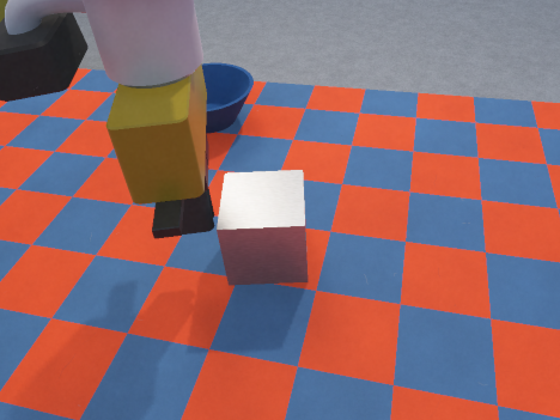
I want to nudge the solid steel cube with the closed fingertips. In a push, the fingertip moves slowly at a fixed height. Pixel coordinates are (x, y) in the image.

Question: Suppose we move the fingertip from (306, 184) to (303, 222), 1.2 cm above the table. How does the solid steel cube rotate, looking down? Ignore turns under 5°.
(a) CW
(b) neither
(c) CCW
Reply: a
